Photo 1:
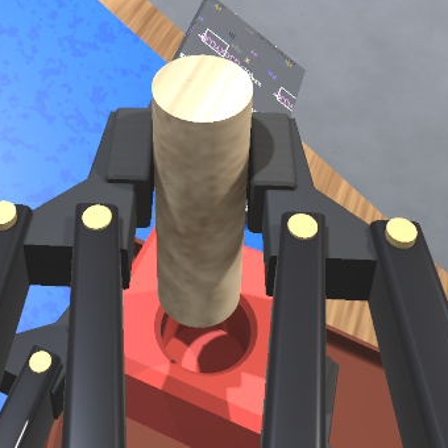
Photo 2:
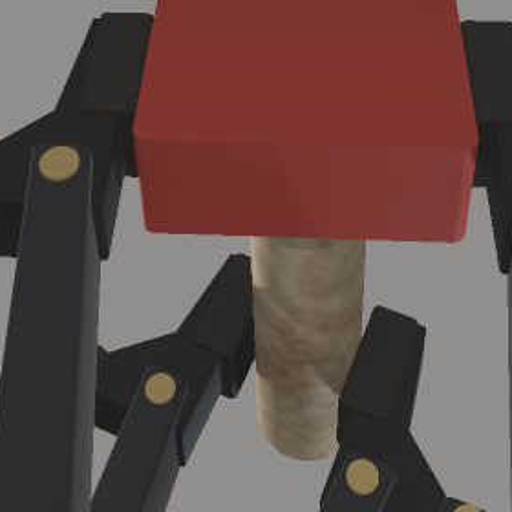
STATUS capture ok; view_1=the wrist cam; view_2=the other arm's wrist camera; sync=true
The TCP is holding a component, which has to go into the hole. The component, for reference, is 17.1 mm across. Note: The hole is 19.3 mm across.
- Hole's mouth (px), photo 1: (205, 325)
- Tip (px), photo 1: (198, 289)
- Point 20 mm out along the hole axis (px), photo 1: (208, 265)
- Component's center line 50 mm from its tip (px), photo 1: (201, 108)
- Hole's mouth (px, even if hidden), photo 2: (293, 153)
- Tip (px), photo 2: (308, 198)
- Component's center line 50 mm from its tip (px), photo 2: (307, 394)
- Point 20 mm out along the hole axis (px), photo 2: (293, 246)
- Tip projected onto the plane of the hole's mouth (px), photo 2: (309, 150)
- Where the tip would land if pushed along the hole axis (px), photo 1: (197, 318)

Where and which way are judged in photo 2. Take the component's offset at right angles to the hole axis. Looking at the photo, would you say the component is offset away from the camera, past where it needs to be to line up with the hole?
Yes
